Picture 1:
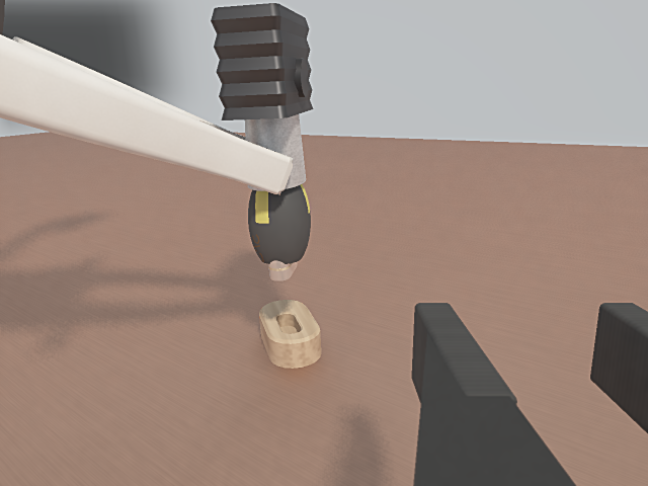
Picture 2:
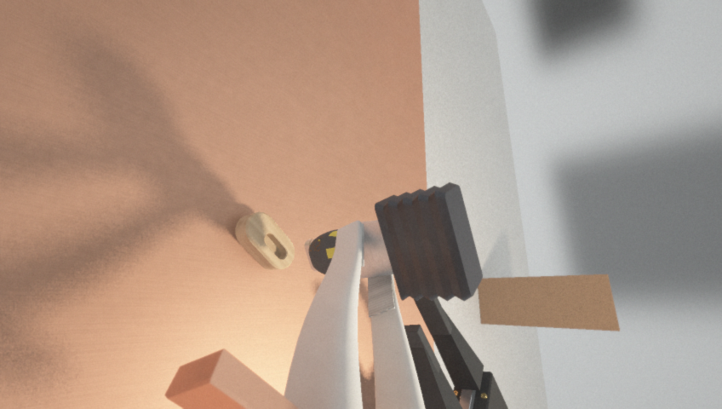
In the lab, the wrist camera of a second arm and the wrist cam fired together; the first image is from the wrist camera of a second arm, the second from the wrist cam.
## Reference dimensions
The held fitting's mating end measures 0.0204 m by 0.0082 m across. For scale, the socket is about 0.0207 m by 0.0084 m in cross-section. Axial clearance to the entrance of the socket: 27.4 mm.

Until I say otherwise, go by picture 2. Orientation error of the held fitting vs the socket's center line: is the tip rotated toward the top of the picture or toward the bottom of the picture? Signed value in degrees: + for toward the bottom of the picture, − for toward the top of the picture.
0
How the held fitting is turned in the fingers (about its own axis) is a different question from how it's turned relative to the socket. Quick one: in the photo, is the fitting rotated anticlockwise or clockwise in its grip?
It's rotated clockwise in its grip.
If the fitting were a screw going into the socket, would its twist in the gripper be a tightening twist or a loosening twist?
It would be a tightening twist of 26 degrees.
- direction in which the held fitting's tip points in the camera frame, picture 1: [0.05, 0.95, 0.31]
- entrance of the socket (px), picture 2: x=276, y=246
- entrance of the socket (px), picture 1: x=288, y=322
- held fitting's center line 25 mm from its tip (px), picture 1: x=279, y=211
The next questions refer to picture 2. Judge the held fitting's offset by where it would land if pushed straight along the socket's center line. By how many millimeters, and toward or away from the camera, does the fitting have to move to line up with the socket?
4.8 mm toward the camera.
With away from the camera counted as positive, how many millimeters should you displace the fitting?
-4.8 mm
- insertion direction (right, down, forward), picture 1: [0.05, 0.95, 0.31]
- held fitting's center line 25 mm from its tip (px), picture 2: x=342, y=252
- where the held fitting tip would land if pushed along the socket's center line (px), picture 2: x=283, y=258
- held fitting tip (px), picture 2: x=312, y=255
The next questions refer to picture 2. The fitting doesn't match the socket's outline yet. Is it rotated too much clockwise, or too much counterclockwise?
It's rotated too much clockwise.
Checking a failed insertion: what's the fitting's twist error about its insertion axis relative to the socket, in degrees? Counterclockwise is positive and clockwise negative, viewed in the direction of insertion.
-26°
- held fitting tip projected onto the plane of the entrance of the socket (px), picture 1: x=288, y=333
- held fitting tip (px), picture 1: x=284, y=272
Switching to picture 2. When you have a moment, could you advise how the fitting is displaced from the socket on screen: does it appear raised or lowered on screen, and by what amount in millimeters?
Lowered, 8.6 mm
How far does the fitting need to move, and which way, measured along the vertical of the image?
8.6 mm toward the top
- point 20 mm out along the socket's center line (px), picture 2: x=296, y=243
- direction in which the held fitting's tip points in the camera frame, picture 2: [-0.79, 0.17, 0.59]
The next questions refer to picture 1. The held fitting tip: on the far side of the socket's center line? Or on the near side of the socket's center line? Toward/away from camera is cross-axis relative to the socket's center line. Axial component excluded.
near side
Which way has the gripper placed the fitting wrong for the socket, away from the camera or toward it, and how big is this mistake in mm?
Toward the camera, 9.8 mm.
